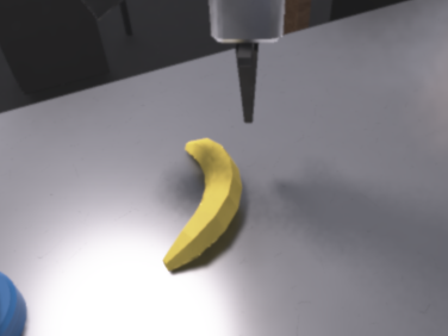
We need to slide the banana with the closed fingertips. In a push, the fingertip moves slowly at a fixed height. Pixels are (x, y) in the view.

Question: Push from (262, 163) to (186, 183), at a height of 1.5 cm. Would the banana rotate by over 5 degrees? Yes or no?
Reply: Yes
